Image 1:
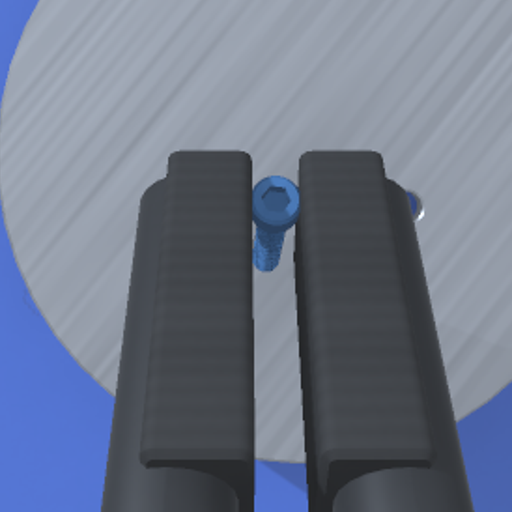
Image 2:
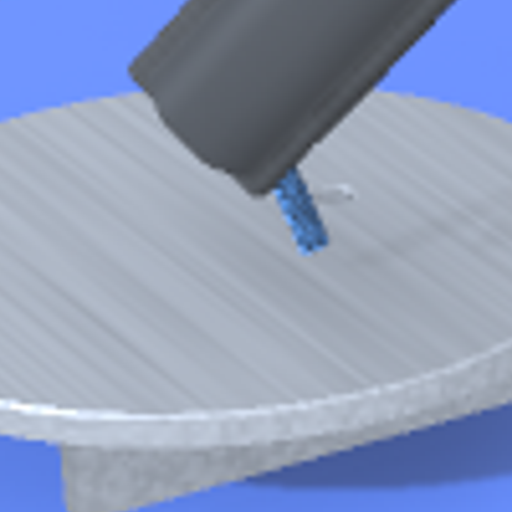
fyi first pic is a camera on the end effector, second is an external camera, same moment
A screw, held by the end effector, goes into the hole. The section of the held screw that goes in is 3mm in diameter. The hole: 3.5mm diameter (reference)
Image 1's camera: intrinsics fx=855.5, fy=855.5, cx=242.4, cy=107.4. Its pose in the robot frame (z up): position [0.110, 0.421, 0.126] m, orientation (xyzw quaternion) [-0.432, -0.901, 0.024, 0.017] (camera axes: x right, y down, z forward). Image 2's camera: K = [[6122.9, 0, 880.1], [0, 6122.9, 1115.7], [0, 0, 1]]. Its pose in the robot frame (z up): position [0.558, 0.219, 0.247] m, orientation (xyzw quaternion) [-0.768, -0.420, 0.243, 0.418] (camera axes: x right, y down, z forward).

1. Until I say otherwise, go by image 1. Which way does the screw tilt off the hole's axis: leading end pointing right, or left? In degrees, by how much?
Left, 0.7°

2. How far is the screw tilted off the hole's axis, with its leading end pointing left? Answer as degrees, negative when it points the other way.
0.7

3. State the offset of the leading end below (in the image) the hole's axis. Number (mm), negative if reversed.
5.6

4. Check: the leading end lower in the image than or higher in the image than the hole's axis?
Lower

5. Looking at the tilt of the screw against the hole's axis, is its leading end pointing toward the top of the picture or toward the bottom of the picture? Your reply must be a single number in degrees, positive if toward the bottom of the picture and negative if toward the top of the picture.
21.7

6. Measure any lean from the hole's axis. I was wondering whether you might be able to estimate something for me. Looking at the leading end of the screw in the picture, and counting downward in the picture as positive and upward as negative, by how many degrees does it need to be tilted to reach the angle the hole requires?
-21.7°
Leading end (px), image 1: (265, 259)
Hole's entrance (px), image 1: (407, 207)
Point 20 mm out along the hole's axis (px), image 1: (451, 219)
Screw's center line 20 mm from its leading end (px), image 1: (275, 201)
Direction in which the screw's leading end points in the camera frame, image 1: [-0.02, 0.42, 0.91]
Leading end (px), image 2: (316, 247)
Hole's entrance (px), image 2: (334, 195)
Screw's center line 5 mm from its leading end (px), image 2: (292, 195)
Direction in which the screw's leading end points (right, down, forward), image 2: [0.37, 0.85, 0.38]
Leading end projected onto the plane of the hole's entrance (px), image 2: (318, 276)
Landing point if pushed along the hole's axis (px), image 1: (264, 256)
